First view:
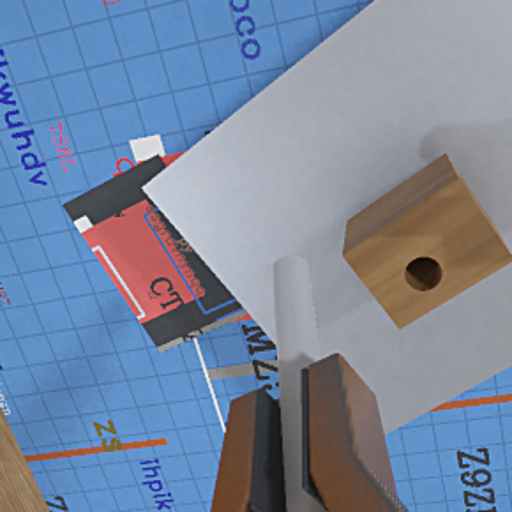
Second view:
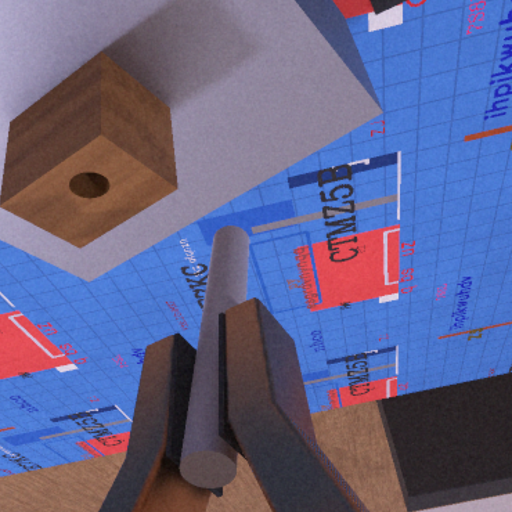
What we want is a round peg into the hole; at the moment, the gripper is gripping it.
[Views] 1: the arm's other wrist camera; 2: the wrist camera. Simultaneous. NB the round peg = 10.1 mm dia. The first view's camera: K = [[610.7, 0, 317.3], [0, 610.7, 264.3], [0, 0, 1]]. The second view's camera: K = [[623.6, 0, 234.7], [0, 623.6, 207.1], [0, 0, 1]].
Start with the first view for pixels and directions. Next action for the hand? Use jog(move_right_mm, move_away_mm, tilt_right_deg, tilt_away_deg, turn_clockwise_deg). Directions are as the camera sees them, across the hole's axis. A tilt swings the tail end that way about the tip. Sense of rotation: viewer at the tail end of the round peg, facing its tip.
jog(37.9, 6.7, -11, -21, 0)
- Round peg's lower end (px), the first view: [290, 268]
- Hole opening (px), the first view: [423, 274]
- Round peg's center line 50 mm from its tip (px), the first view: [305, 430]
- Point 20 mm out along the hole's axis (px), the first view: [428, 302]
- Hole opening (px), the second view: [89, 185]
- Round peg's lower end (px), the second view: [231, 241]
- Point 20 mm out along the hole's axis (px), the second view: [88, 243]
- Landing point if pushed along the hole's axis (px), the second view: [223, 191]
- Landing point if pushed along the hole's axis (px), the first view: [298, 245]

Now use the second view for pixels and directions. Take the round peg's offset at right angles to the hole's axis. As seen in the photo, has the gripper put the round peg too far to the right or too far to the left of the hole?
It has put it too far to the right.

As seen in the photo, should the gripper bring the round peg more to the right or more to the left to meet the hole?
It should bring it more to the left.

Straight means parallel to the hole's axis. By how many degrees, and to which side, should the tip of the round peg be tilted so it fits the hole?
11° to the left

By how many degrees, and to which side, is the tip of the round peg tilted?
11° to the right
